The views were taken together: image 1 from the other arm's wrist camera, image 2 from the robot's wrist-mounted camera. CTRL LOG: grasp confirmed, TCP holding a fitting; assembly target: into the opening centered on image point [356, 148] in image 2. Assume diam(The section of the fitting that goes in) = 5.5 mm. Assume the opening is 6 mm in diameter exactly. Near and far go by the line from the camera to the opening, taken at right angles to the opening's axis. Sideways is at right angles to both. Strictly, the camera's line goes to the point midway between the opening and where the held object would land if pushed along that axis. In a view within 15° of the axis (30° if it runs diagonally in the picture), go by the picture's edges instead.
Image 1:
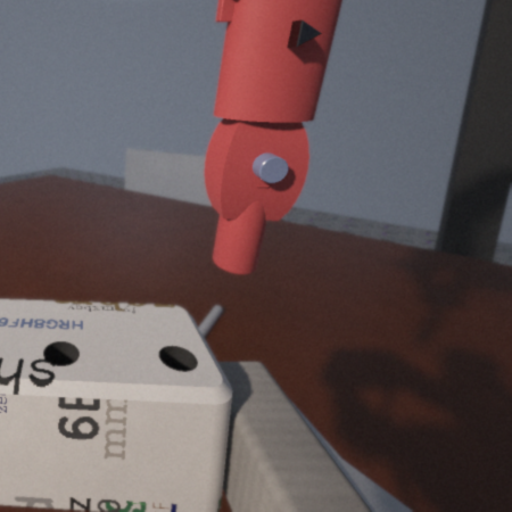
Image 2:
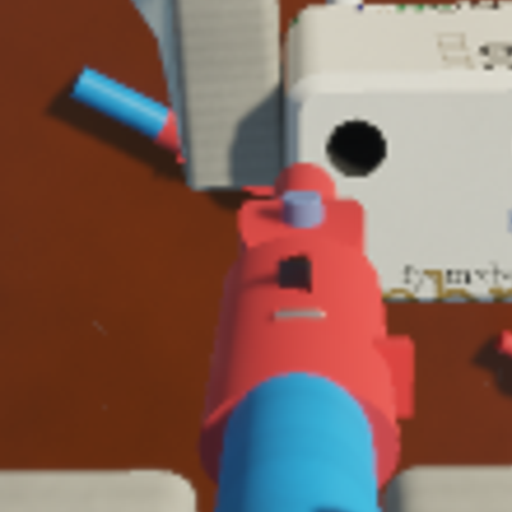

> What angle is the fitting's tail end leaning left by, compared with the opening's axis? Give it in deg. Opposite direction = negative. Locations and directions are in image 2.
0
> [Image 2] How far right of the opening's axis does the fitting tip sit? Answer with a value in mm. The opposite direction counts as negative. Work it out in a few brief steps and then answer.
Tip at [304, 193], opening at [356, 148]
Gap along the axis ≈ 18.6 mm
Pushed straight in, it lands at [302, 105]
Its miss has a component of 50.6 px left
Scale that way ≈ 10.08 px/mm
Offset = 50.6 / 10.08 = 5.0 mm
Answer: -5.0
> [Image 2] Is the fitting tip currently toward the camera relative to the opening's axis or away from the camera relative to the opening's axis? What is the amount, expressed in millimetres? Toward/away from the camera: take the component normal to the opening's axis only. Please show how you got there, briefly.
Image 2: tip at [304, 193], opening at [356, 148]
Image 1: tip at [233, 263], opening at [177, 358]
Let g be the gap along the axis, d the offset away from image 2's camera, and s the offset to the right in image 2
s ≈ -5.0 mm
In image 2 it looks 3.3 mm out along the axis: 0.42 g + 0.91 d + 0.04 s = 3.3
In image 1 it looks 13.4 mm out along the axis: 0.81 g + 0.55 d - 0.21 s = 13.4
Solving: g = 18.4 mm, d = -4.6 mm
Answer: Toward, 4.6 mm
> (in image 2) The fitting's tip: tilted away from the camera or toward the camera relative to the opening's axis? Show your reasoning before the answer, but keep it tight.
If it were straight, the fitting would be seen about 26° from end-on
It's seen about 18° from end-on
Its tail end leans 26 - 18 = 8° toward the camera, so its tip points away from the camera
Answer: Away
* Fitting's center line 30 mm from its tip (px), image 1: [278, 31]
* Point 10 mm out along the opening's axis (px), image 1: [181, 301]
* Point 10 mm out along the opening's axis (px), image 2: [361, 196]
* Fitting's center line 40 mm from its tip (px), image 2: [299, 420]
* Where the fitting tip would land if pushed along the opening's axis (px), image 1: [222, 381]
